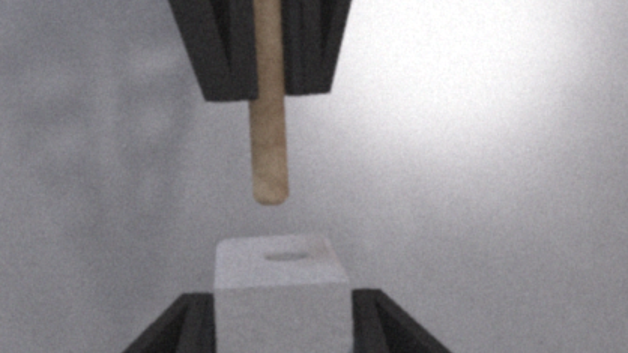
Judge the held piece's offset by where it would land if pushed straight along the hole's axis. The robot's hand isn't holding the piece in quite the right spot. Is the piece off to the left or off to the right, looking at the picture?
It's off to the left.
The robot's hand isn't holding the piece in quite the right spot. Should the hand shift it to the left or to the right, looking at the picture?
It should shift it to the right.
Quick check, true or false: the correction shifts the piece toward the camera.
False
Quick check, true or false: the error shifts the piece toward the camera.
True
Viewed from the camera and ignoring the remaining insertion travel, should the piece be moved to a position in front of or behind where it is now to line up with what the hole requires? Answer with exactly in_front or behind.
behind
